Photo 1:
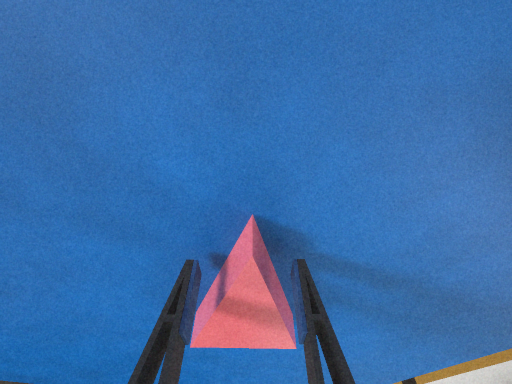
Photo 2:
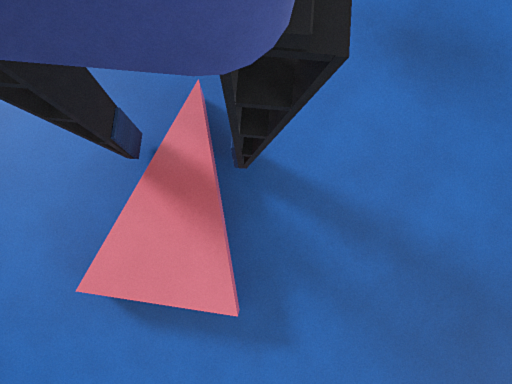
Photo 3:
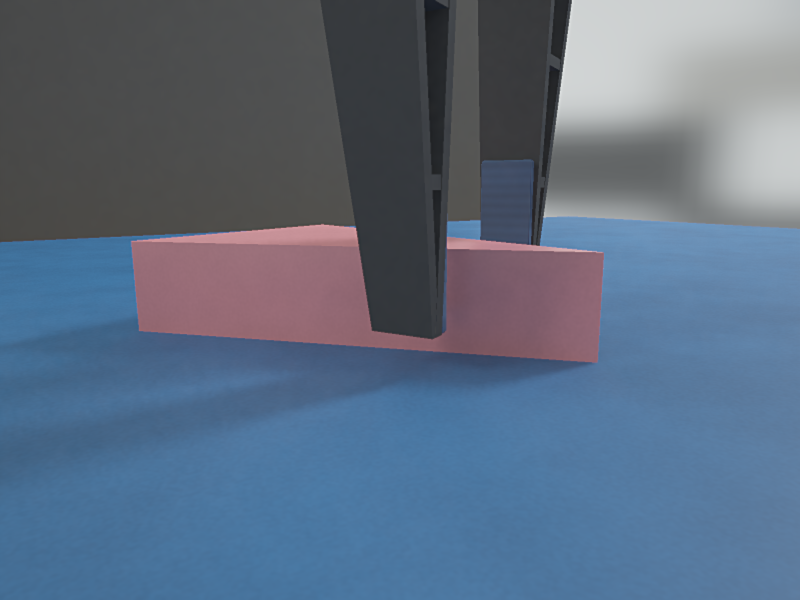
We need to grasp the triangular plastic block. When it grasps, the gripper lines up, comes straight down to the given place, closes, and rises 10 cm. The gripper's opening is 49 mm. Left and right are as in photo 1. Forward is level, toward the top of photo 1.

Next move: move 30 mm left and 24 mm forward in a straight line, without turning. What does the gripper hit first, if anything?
The triangular plastic block
